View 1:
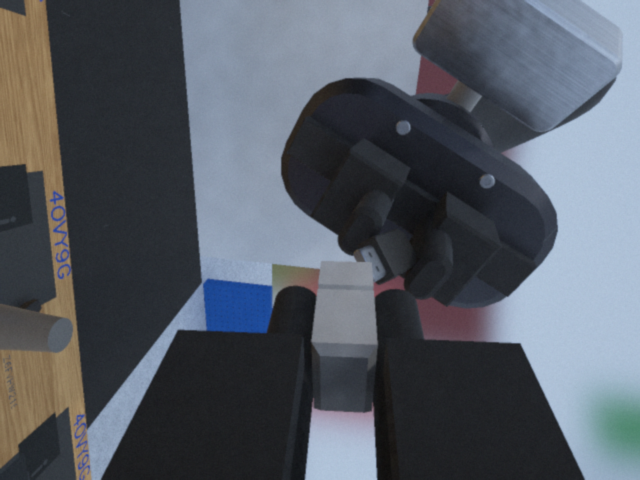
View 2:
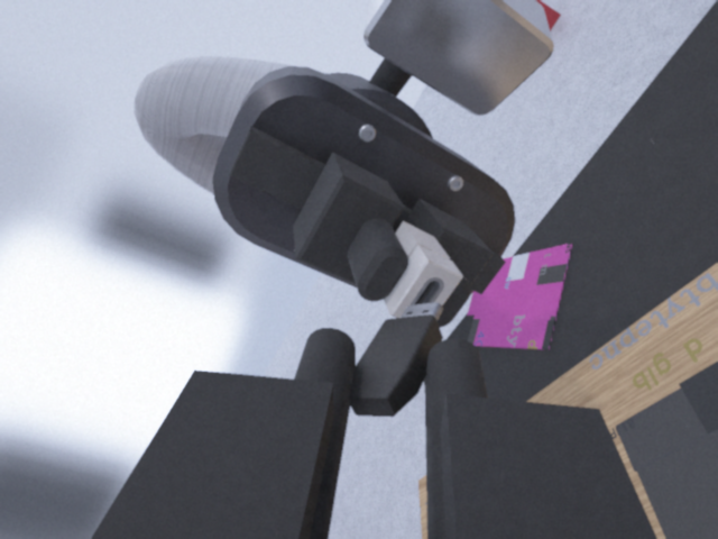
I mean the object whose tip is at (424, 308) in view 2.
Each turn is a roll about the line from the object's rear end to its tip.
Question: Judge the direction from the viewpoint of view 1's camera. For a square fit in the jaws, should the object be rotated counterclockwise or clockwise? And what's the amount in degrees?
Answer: counterclockwise, 25°
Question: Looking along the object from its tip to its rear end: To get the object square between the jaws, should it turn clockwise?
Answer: no
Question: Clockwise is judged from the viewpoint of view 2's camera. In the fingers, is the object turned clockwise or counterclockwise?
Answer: counterclockwise
